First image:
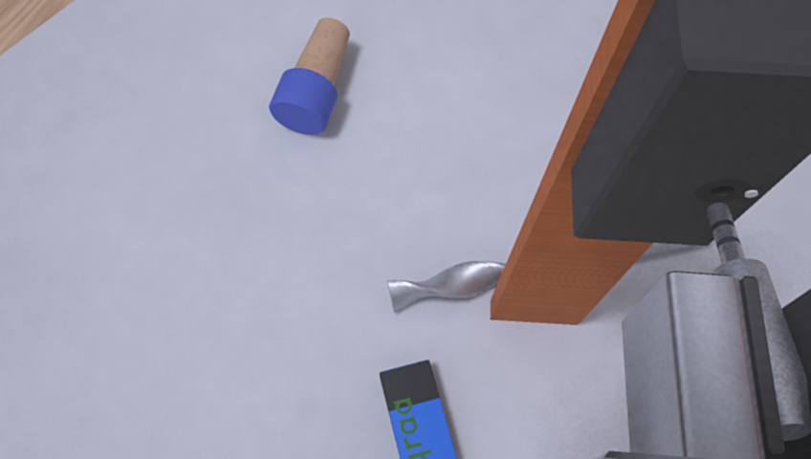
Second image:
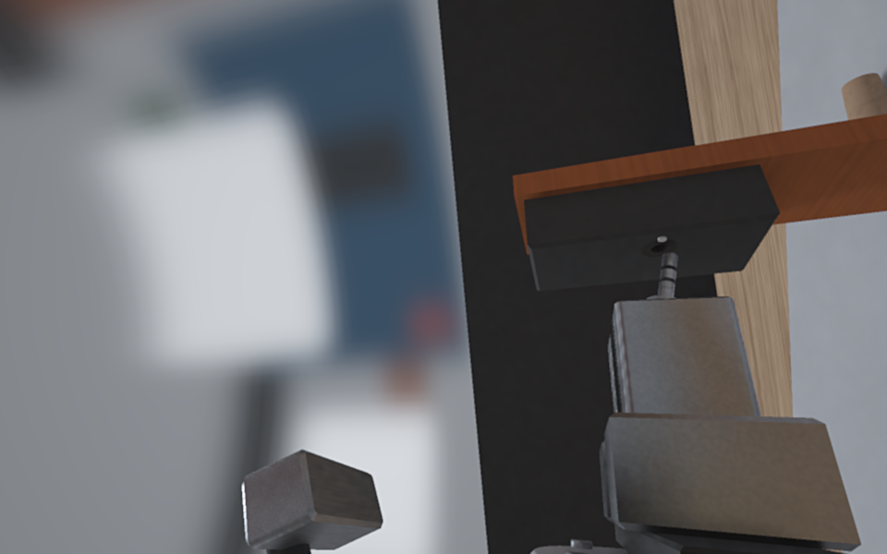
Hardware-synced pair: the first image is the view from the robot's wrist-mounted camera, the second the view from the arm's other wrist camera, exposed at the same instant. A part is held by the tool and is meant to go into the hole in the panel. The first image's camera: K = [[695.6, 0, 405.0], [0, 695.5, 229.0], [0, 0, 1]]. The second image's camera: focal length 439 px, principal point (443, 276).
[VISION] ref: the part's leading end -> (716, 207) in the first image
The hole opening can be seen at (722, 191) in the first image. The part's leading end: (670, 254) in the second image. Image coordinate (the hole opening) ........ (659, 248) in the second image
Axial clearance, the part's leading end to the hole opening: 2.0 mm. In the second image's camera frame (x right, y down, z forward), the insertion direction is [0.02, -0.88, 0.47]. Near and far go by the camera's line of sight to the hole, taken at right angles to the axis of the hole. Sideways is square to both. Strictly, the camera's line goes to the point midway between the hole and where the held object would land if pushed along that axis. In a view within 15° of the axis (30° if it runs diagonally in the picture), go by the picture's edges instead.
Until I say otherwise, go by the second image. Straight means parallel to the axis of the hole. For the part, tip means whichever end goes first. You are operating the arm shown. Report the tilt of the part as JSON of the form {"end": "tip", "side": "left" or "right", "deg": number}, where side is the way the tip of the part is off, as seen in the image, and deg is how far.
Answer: {"end": "tip", "side": "right", "deg": 16}
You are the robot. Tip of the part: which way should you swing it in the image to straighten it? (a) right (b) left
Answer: b
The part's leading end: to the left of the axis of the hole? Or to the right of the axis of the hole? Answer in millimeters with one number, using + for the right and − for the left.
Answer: 2.2
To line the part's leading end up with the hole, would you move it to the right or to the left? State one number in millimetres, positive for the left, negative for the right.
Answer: 2.2
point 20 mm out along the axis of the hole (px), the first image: (737, 306)
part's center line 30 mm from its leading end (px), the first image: (767, 366)
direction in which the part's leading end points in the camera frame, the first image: [0.04, -0.77, 0.64]
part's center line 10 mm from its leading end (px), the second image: (666, 288)
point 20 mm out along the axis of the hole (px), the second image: (676, 320)
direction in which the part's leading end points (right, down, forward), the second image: [0.30, -0.87, 0.39]
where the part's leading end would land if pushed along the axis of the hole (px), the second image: (668, 247)
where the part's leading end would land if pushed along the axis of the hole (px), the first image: (715, 196)
